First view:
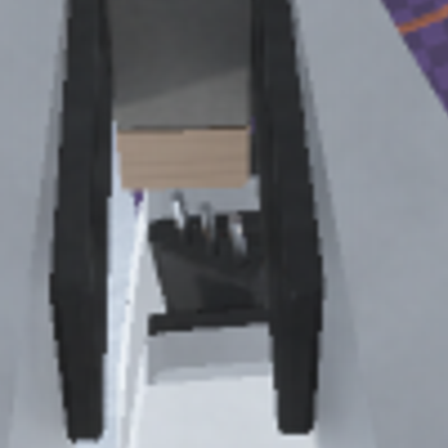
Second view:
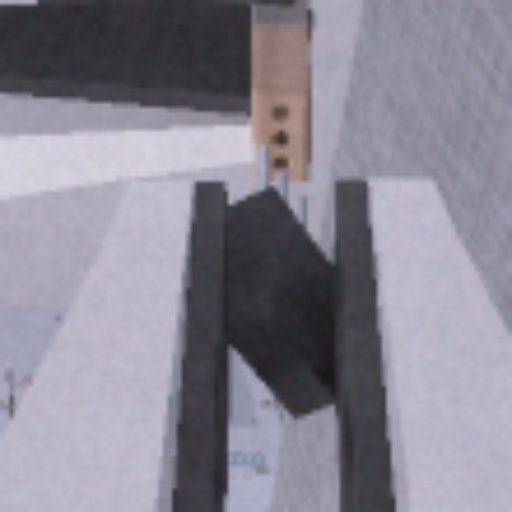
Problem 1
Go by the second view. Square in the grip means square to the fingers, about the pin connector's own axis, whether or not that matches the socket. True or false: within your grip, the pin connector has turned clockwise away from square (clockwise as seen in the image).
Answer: False
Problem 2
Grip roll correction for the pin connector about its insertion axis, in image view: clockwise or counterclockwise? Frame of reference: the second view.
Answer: clockwise
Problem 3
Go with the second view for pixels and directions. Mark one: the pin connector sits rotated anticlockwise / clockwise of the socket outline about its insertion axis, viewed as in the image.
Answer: anticlockwise
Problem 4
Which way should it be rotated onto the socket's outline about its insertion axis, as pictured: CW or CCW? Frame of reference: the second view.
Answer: CW
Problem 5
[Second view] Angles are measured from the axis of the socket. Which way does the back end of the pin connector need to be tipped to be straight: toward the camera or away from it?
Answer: The back end needs to be tipped away from the camera.
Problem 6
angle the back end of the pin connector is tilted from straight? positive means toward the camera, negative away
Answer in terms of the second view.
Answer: +6°
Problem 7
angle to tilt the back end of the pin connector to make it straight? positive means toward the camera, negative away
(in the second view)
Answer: -6°
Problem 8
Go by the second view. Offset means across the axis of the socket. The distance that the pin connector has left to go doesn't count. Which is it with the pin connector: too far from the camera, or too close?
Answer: Too close to the camera, 1.6 mm.
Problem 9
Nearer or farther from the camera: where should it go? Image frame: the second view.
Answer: farther
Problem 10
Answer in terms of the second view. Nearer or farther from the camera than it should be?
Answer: nearer
